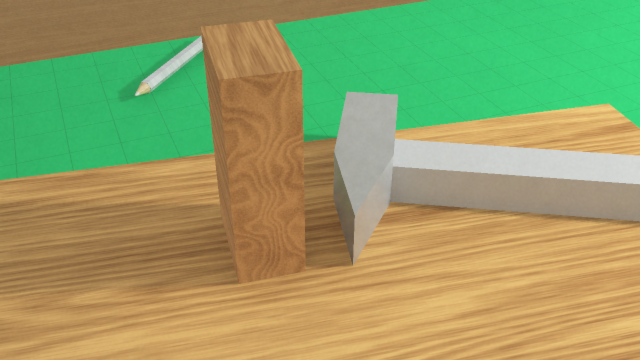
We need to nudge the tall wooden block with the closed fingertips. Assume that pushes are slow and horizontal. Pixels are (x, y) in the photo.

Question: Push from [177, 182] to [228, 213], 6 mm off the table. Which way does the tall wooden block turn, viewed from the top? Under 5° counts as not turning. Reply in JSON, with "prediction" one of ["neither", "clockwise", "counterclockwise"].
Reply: {"prediction": "neither"}
